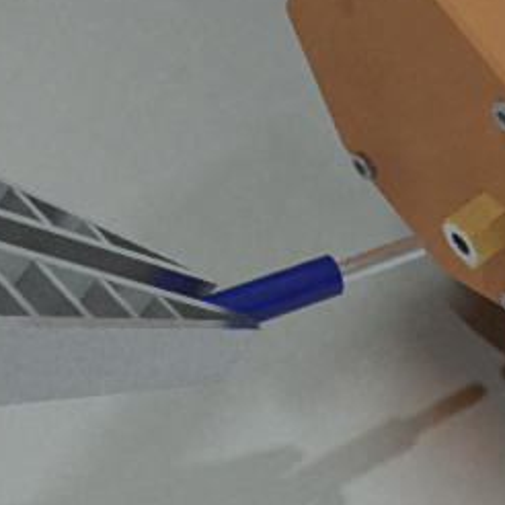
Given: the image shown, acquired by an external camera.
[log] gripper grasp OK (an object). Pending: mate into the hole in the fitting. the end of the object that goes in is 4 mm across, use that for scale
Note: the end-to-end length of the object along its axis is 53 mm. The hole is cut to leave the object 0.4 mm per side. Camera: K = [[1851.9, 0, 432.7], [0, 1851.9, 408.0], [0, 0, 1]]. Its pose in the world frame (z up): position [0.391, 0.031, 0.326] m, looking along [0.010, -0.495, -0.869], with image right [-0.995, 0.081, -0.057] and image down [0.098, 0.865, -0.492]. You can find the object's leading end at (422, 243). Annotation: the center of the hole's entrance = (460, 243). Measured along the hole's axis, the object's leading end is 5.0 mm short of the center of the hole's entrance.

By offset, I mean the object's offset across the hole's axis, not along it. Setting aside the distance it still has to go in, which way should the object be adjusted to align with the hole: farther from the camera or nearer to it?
Nearer
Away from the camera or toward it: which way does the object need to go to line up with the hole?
toward
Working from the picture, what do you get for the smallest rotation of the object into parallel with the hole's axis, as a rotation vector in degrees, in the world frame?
[-9, 12, 10]
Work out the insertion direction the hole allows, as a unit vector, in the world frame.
[-0.81, -0.59, 0.00]
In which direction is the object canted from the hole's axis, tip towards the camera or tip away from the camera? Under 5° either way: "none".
away
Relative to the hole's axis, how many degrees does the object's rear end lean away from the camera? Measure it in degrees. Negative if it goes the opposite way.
-8
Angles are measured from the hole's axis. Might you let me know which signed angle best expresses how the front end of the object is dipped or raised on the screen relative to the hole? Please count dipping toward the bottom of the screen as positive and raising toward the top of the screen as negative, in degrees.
+16°
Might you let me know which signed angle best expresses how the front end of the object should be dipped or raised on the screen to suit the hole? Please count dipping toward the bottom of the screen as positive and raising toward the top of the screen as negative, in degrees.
-16°
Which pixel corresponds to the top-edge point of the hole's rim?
(452, 232)
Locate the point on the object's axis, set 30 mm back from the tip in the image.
(270, 296)
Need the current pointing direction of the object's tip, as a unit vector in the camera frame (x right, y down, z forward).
[0.84, -0.33, 0.42]
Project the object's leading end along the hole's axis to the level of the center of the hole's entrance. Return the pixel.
(443, 227)
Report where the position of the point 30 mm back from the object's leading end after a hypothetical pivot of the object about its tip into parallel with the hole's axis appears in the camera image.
(288, 343)
